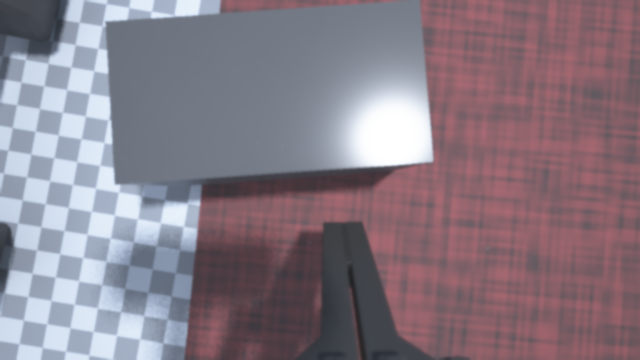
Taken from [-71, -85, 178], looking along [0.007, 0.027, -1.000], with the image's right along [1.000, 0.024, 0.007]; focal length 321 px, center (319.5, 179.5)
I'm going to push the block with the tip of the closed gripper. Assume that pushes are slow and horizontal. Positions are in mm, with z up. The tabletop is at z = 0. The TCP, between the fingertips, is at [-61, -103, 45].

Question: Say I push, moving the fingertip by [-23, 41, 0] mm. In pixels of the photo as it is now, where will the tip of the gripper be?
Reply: [290, 131]

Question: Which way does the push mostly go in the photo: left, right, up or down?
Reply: up

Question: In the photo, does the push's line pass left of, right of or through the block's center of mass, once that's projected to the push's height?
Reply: Through it

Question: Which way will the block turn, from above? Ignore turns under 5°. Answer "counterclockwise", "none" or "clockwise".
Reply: none
